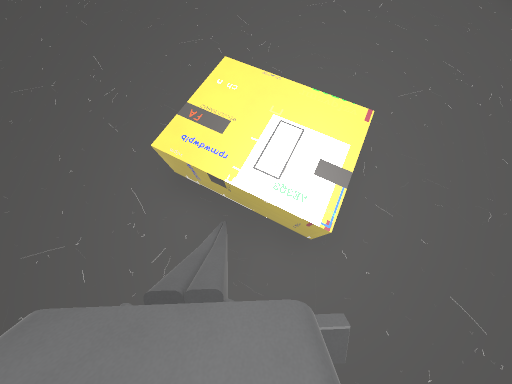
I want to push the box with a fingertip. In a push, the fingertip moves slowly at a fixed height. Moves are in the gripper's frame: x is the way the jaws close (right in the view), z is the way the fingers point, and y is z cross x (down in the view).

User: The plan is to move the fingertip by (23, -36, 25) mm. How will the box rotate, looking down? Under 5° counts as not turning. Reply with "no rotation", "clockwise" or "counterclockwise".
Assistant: no rotation
